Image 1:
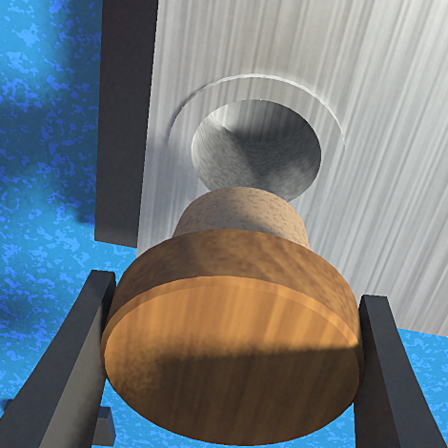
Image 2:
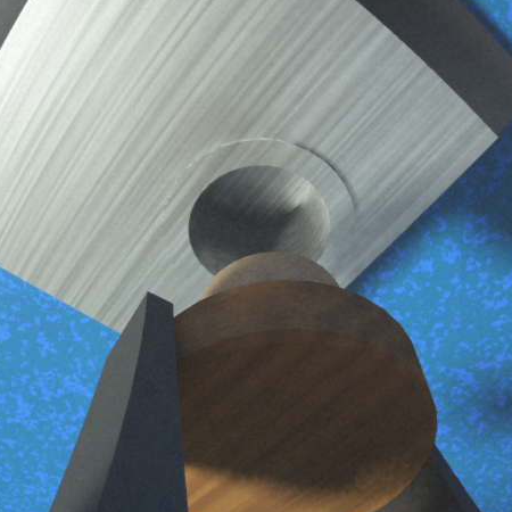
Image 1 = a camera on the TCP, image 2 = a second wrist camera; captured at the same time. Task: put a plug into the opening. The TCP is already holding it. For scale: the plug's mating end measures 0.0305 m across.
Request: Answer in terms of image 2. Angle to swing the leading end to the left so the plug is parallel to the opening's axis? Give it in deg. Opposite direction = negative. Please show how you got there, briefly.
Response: Leading end at (272, 315)
30 mm back along its center line: (283, 444)
If it were straight, that would be at (285, 448)
The difference has a component of 1.9 px to the left
At about 7.23 px/mm, that's 1.9 / 7.23 = 0.3 mm
Its tail end leans asin(0.3 / 30) = 1° that way, so its leading end points to the right
Final answer: 1
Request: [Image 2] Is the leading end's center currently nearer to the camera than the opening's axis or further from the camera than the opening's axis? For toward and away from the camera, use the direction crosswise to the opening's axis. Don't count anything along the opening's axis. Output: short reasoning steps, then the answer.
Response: Image 2: leading end at (272, 315), opening at (259, 230)
Image 1: leading end at (241, 237), opening at (255, 156)
Let g be the gap along the axis, d the offset away from image 2's camera, and s the offset to the right in image 2
s ≈ 0.8 mm
In image 2 it looks 15.1 mm out along the axis: 0.49 g + 0.87 d - 0.01 s = 15.1
In image 1 it looks 16.5 mm out along the axis: 0.56 g - 0.64 d + 0.53 s = 16.5
Solving: g = 29.5 mm, d = 0.7 mm
Final answer: further
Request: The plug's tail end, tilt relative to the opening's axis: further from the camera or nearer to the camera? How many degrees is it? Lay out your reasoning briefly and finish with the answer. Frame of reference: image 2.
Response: Leading end at (272, 315)
30 mm back along its center line: (283, 444)
If it were straight, that would be at (285, 448)
The difference has a component of 4.1 px nearer to the camera
At about 4.48 px/mm, that's 4.1 / 4.48 = 0.9 mm
Its tail end leans asin(0.9 / 30) = 2° that way, so its leading end points further from the camera
Final answer: nearer, 2°
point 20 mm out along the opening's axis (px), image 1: (249, 208)
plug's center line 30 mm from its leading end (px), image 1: (231, 361)
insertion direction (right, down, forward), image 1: [0.11, -0.56, 0.82]
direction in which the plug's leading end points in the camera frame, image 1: [0.08, -0.58, 0.81]
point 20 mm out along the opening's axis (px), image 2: (264, 282)
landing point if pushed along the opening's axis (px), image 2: (263, 233)
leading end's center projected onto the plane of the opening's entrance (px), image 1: (251, 156)
